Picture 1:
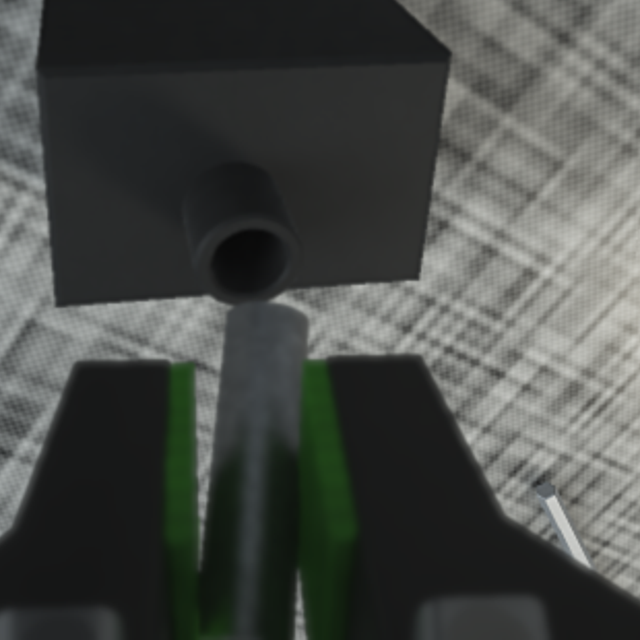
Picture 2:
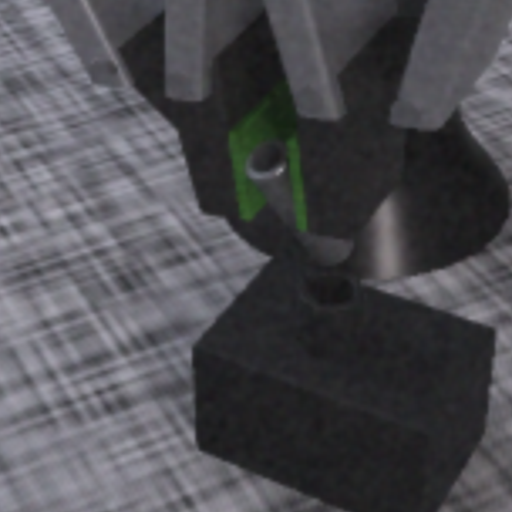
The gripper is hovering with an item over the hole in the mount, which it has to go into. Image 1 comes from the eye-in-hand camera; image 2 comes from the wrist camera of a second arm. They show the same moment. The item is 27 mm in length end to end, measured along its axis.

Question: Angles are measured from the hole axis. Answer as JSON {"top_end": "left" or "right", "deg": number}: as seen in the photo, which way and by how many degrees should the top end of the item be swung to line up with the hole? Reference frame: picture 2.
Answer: {"top_end": "right", "deg": 23}

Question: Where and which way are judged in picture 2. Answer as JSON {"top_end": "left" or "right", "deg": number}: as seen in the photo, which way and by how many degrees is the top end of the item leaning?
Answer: {"top_end": "left", "deg": 23}

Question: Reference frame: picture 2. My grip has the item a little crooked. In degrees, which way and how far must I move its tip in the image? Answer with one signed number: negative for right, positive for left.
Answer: 23°

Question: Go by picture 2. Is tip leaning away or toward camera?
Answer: away

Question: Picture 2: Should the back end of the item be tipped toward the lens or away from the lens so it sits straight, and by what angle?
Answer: Away from the lens, 21°
